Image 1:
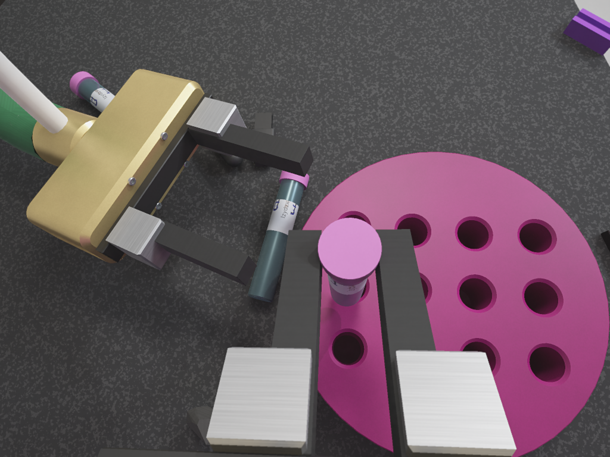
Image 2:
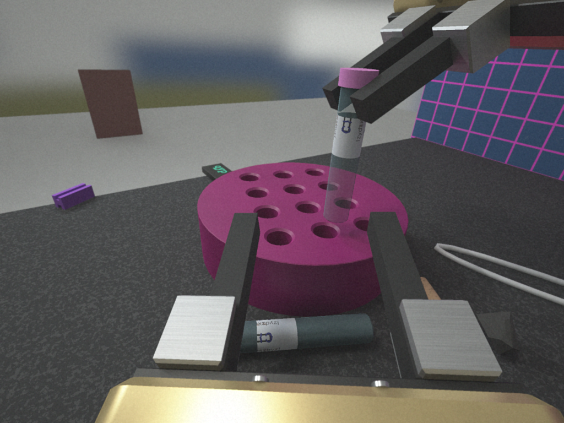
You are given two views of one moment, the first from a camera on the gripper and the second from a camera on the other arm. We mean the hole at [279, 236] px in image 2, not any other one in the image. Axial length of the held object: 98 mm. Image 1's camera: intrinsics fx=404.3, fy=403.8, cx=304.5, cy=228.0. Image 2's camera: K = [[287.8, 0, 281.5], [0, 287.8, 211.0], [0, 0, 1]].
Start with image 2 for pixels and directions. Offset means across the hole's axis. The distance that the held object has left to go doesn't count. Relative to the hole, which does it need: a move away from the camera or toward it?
toward

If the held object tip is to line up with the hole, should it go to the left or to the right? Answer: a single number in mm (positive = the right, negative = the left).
-39

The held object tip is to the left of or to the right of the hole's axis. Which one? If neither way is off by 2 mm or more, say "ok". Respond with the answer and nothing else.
right
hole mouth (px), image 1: [353, 227]
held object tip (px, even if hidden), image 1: [346, 290]
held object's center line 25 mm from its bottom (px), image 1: [346, 283]
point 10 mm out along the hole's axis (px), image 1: [353, 222]
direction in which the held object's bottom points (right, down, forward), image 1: [0.09, 0.30, 0.95]
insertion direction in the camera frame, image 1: [0.08, 0.30, 0.95]
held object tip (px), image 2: [335, 217]
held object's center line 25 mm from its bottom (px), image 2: [340, 186]
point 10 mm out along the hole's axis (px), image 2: [279, 224]
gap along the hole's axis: 12 mm
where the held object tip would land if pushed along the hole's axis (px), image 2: [333, 230]
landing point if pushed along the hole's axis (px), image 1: [346, 293]
